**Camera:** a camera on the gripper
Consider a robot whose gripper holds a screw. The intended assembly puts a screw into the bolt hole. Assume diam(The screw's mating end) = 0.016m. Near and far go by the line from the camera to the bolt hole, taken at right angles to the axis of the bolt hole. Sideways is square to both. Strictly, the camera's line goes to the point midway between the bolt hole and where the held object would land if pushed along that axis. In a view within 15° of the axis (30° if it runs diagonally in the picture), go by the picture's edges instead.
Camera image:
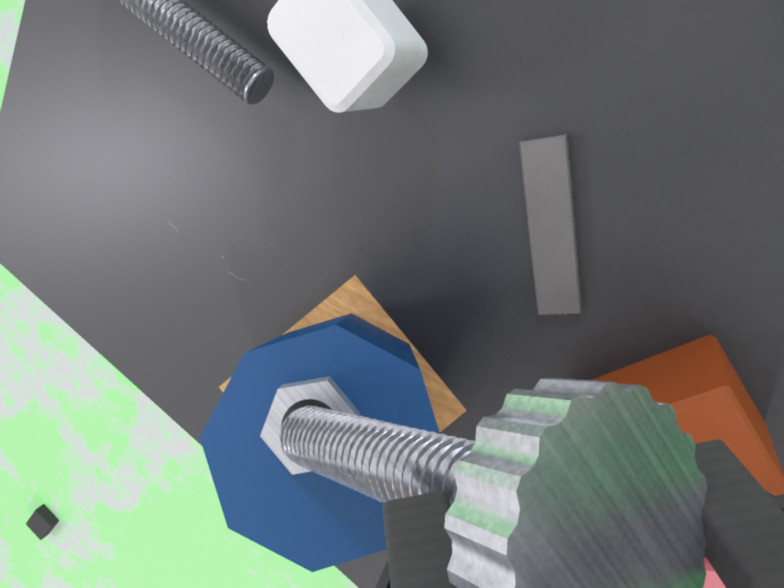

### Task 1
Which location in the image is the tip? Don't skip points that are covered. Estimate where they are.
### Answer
[305, 434]
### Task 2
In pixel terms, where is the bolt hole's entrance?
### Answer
[309, 427]
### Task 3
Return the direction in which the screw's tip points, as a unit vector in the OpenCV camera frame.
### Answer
[-0.52, 0.08, 0.85]
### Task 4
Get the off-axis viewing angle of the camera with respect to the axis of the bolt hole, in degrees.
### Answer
16°
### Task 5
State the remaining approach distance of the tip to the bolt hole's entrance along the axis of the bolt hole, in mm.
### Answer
7.8 mm
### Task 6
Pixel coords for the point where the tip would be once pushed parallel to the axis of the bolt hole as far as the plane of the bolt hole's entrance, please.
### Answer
[309, 427]
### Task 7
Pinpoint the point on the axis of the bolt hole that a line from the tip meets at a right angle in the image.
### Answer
[305, 434]
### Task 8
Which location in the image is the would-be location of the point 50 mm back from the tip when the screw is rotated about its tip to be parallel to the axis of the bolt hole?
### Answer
[268, 503]
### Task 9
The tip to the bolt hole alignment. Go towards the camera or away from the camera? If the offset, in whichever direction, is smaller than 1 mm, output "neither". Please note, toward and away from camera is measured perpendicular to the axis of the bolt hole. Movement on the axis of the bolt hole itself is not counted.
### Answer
neither
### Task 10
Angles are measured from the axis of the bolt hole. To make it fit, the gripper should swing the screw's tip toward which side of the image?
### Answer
Right
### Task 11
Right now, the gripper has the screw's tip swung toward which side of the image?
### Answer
Left
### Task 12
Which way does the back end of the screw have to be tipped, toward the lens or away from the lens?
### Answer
Away from the lens
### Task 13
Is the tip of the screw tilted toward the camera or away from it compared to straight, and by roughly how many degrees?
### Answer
Away from the camera, 21°
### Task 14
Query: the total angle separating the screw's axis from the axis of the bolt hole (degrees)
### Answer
31°
